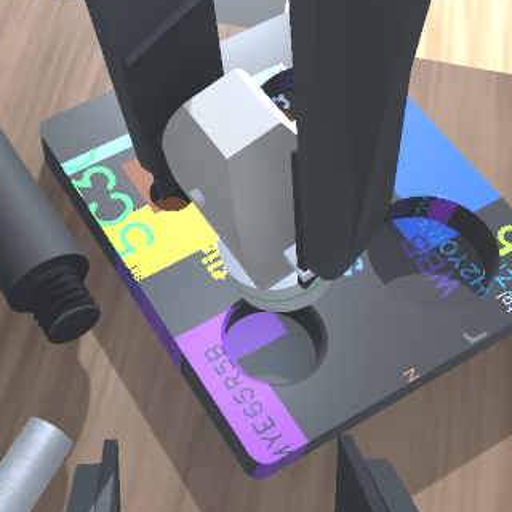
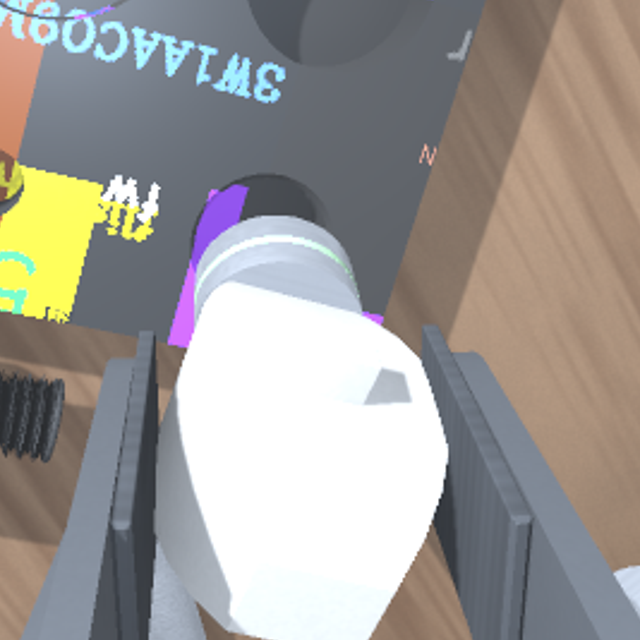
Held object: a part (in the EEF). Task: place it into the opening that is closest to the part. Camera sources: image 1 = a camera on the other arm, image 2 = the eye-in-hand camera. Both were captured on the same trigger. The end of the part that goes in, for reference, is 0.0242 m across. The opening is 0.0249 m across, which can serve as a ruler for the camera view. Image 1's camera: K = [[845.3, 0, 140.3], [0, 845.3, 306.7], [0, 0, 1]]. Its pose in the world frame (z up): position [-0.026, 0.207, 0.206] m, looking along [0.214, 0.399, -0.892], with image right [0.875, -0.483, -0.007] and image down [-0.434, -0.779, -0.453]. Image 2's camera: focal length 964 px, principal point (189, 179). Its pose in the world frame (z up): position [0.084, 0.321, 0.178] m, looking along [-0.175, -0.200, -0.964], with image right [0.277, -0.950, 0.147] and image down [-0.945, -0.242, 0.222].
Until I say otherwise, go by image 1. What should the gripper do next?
Tilt the part's rear end 15° right and 9° away from the camera, pivoting on its tip. Shift the part 2.9 mm right and 4.6 mm toward the camera. Then guide it straight in.
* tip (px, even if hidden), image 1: (283, 264)
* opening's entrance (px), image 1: (274, 336)
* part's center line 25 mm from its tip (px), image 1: (265, 212)
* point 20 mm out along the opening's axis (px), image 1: (285, 300)
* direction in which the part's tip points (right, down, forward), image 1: [0.29, 0.37, 0.88]
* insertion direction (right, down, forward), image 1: [0.01, 0.45, 0.89]
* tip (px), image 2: (273, 280)
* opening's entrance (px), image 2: (262, 245)
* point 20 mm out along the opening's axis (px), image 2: (289, 280)
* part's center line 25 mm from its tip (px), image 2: (284, 385)
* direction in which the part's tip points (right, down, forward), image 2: [0.02, -0.46, 0.89]
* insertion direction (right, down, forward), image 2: [-0.15, -0.22, 0.96]
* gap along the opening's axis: 27.4 mm
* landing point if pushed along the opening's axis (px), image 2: (238, 231)
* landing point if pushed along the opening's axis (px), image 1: (268, 318)
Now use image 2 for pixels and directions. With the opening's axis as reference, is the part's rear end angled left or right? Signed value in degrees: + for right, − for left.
-9
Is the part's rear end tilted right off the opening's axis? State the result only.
no
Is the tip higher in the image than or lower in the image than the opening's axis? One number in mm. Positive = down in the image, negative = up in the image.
-2.9
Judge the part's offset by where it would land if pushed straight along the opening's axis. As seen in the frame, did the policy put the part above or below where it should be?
Above
